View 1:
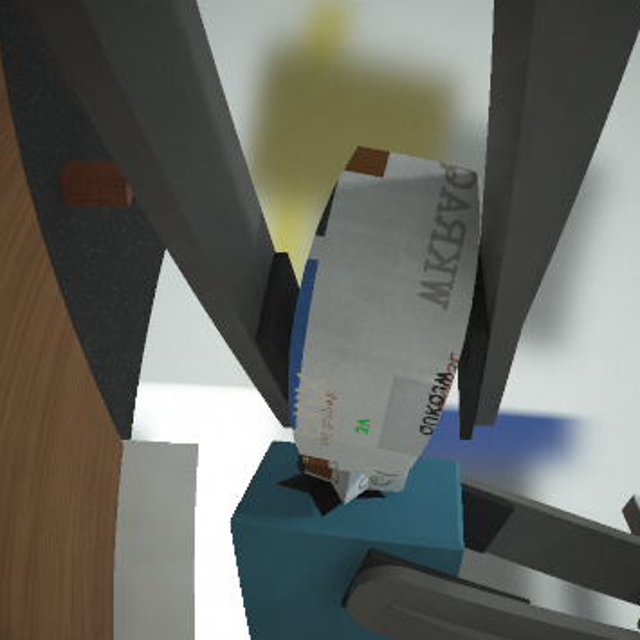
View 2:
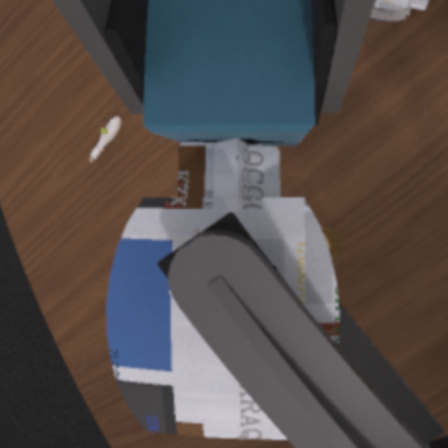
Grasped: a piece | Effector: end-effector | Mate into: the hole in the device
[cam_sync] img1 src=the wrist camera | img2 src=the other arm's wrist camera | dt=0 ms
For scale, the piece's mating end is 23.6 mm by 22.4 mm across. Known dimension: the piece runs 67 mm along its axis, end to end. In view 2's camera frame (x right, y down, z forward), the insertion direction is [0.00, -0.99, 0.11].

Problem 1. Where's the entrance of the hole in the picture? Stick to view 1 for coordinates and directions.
(333, 480)

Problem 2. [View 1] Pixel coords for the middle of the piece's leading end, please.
(351, 472)

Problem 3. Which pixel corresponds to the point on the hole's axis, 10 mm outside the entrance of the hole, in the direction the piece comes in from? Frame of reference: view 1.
(334, 442)

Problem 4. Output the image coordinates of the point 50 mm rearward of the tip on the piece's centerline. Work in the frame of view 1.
(398, 249)

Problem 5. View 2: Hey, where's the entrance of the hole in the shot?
(235, 141)

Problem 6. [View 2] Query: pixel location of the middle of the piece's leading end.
(227, 147)

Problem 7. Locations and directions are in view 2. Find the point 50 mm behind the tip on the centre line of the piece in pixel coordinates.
(226, 358)

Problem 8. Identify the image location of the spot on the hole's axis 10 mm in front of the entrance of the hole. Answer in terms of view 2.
(235, 182)

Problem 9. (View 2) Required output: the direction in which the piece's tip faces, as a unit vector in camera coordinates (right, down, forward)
[0.00, -0.97, 0.23]

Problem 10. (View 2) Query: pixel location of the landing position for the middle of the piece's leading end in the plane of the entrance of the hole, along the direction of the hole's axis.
(227, 140)

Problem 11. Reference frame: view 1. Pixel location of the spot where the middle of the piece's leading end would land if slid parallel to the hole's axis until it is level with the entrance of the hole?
(351, 478)

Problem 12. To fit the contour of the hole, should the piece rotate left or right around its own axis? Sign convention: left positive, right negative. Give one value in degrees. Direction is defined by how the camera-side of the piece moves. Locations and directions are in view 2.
-1

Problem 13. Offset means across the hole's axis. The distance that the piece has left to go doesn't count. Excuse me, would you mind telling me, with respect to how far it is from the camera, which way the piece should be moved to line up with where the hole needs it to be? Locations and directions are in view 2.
Farther from the camera

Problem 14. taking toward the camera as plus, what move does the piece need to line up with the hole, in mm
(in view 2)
-3.6 mm

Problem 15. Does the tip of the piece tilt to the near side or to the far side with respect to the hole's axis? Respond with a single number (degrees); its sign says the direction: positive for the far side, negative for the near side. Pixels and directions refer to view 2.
+7

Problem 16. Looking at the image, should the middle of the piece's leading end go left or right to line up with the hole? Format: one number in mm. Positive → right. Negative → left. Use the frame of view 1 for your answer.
-4.0
